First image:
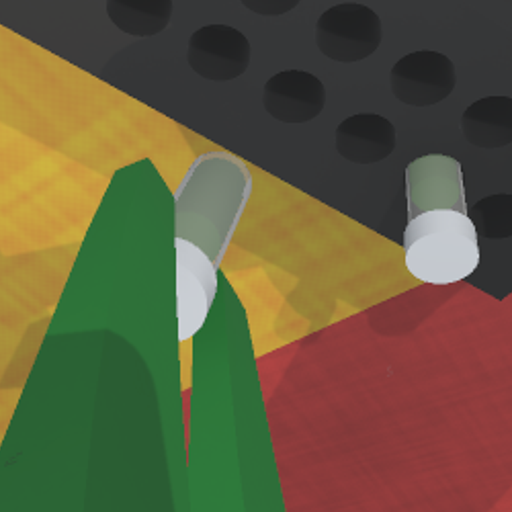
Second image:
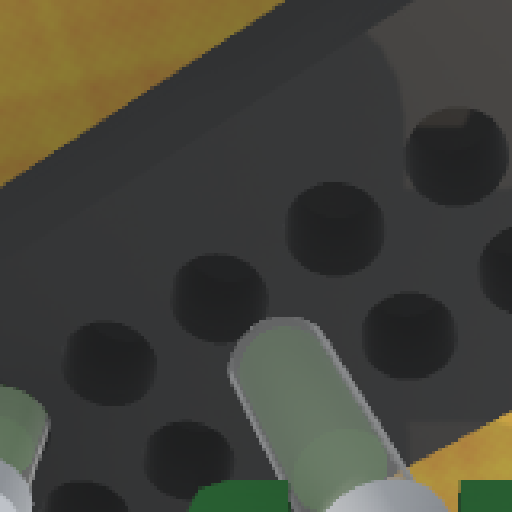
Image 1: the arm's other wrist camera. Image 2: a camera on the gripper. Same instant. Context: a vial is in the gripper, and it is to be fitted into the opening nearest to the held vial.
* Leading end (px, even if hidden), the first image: [220, 179]
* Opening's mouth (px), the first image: [218, 53]
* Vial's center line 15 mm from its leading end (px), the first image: [199, 220]
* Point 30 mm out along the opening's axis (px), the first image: [201, 160]
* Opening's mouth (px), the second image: [334, 230]
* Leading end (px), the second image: [278, 359]
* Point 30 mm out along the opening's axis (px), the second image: [330, 356]
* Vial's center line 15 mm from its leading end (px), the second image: [320, 435]
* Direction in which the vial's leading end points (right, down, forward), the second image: [-0.30, -0.53, 0.79]
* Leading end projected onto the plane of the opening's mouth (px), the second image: [289, 236]
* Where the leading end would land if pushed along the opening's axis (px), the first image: [234, 74]
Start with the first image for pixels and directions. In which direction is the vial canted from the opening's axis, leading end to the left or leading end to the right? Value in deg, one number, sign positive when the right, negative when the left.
+9
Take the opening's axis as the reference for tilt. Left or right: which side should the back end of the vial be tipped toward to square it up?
Right
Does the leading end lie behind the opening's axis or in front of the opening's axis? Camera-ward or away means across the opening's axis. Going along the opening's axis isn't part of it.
Behind
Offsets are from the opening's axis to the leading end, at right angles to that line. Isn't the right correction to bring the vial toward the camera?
Yes
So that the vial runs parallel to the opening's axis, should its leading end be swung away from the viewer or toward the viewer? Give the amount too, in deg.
Toward, 15°
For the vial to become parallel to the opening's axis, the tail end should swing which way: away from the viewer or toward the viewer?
Away
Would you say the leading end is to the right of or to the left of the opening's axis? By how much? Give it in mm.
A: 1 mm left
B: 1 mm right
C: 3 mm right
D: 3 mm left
C
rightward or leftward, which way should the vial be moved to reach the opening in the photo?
leftward
